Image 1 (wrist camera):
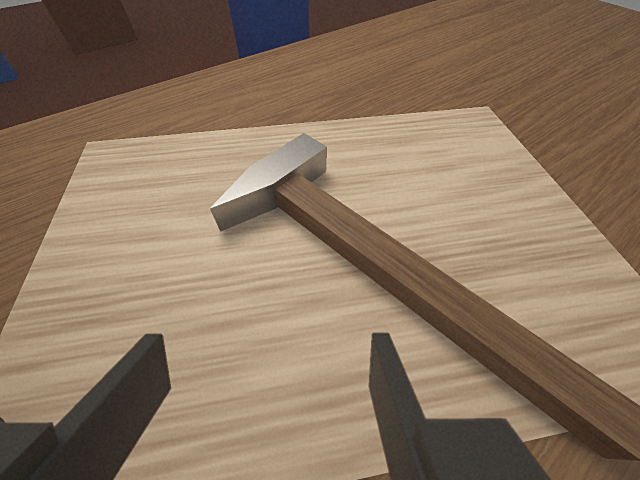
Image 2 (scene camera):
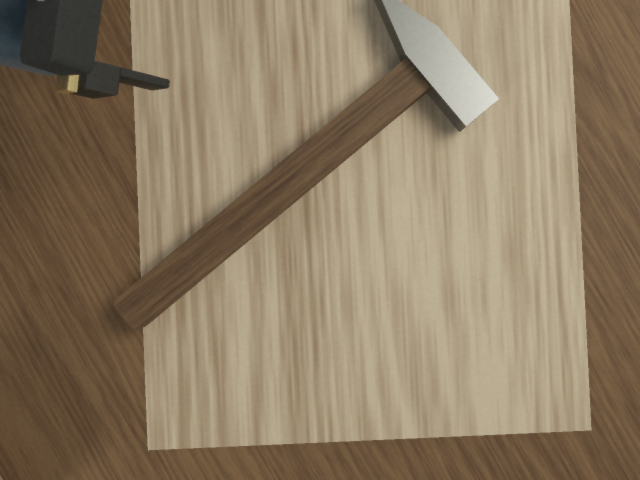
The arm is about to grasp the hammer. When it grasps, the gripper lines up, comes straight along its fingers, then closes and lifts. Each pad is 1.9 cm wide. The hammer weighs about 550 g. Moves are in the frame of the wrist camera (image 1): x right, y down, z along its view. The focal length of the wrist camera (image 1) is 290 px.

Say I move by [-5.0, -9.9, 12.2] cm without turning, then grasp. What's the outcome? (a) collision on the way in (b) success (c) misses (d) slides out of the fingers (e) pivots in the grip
c

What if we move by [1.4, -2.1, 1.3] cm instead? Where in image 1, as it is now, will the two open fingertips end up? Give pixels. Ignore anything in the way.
[232, 280] and [403, 279]

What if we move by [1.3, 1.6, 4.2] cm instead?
[249, 357] and [381, 356]
